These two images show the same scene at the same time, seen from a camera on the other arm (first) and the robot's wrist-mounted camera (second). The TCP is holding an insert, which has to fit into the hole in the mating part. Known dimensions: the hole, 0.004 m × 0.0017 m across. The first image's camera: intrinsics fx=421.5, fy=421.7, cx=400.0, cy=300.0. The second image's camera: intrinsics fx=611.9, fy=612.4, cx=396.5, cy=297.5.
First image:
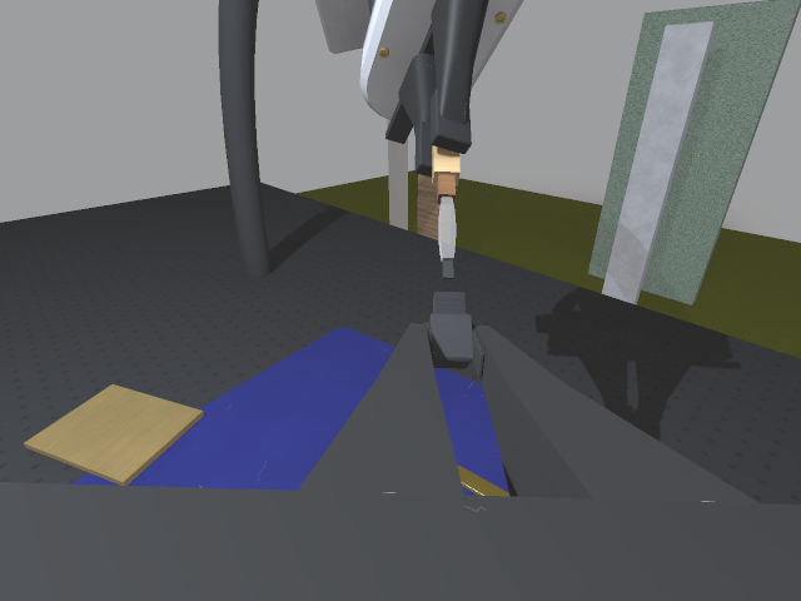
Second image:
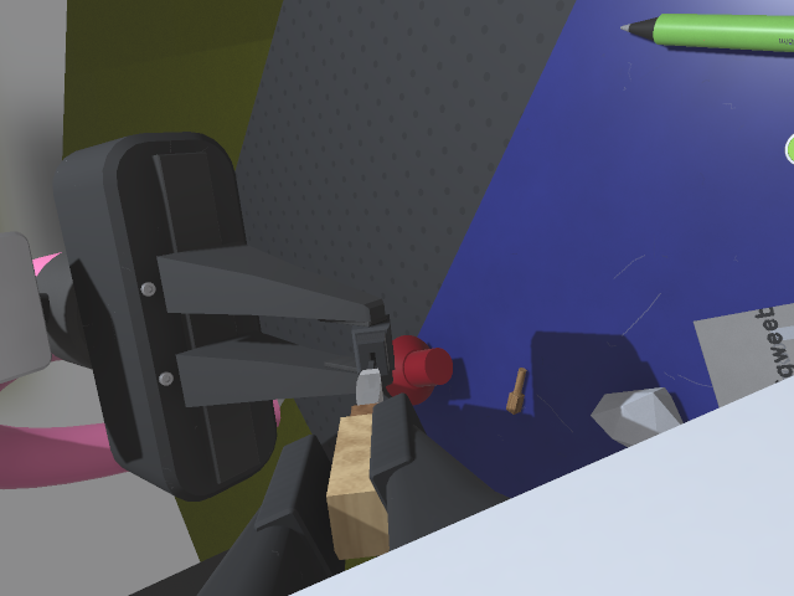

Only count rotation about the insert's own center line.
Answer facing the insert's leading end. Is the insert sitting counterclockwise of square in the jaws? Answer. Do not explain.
yes
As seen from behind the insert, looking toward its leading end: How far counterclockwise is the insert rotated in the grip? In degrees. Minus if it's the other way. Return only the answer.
-19
